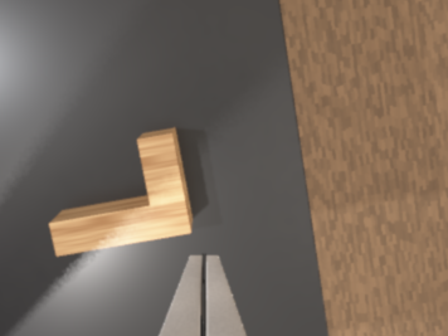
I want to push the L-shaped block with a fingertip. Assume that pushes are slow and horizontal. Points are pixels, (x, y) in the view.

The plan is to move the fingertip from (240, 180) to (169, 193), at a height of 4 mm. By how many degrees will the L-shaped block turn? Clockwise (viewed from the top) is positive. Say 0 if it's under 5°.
0
